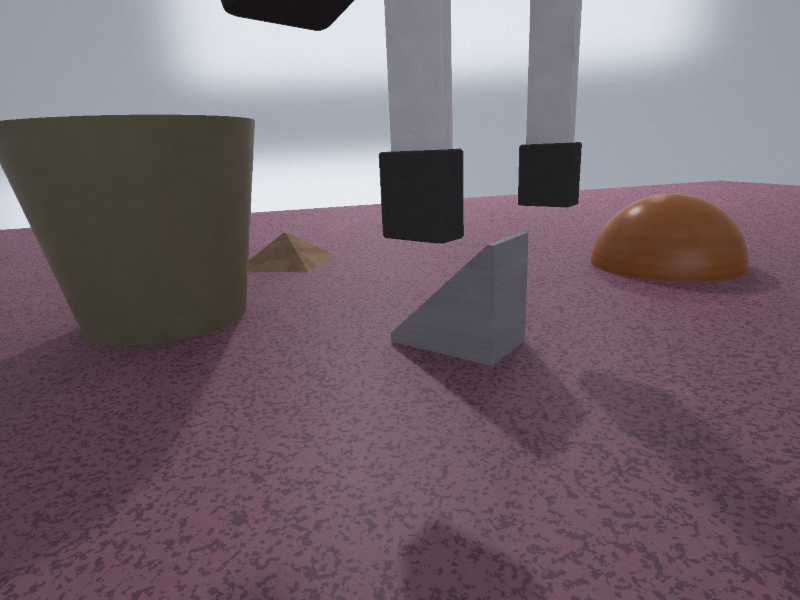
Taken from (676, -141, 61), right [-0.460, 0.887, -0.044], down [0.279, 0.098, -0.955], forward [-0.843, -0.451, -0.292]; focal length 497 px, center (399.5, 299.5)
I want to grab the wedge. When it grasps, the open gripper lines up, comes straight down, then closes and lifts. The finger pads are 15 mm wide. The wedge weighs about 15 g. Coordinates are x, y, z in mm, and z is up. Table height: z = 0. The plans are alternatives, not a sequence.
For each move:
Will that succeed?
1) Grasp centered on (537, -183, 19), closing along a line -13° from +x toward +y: Yes.
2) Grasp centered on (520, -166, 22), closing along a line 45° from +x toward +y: No.
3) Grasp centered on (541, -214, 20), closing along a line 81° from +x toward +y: No.
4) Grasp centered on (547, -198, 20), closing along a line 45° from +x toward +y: No.
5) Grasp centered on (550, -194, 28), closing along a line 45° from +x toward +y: No.
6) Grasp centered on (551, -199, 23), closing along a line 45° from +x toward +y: No.
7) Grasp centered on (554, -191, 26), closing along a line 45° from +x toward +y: No.
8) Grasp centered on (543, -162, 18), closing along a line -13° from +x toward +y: No.
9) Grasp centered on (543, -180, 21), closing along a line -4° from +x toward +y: Yes.
